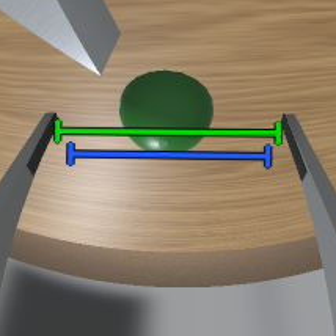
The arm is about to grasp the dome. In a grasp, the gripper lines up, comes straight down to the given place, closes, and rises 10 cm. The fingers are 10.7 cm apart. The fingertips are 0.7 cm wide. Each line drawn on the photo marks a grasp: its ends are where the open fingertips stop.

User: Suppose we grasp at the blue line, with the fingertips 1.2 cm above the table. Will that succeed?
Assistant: No
